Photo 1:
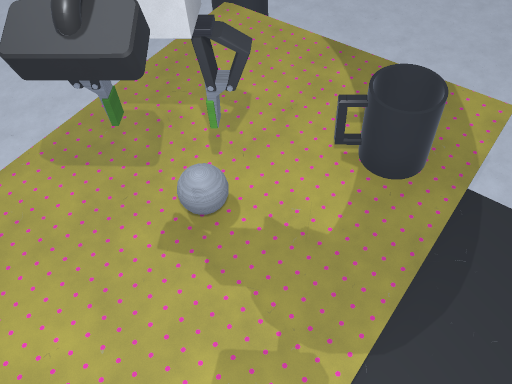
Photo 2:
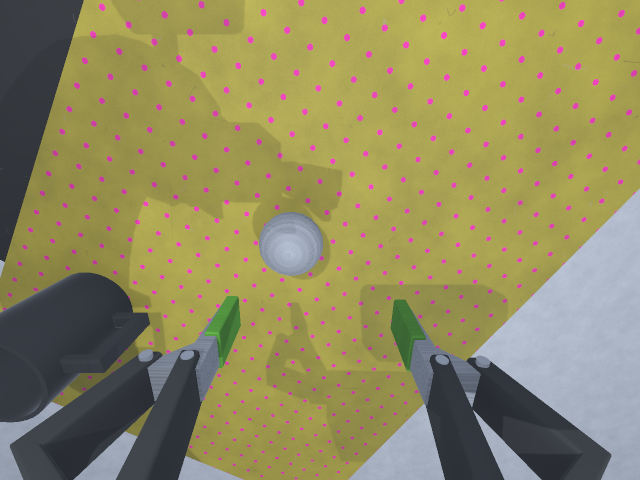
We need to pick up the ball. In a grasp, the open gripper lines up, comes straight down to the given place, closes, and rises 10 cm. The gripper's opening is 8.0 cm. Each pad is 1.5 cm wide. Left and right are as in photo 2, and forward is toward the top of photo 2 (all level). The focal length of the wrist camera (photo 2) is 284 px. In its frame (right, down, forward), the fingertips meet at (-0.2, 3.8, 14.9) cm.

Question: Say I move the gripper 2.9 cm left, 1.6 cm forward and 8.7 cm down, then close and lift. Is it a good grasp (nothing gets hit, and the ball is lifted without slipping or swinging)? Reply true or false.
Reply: true

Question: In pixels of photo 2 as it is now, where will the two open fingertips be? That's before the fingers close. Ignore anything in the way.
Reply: (230, 233) and (331, 235)

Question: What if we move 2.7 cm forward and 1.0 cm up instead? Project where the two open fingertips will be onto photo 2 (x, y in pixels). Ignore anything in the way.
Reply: (229, 272) and (401, 276)

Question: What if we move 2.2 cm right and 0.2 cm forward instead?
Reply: (281, 307) and (433, 310)
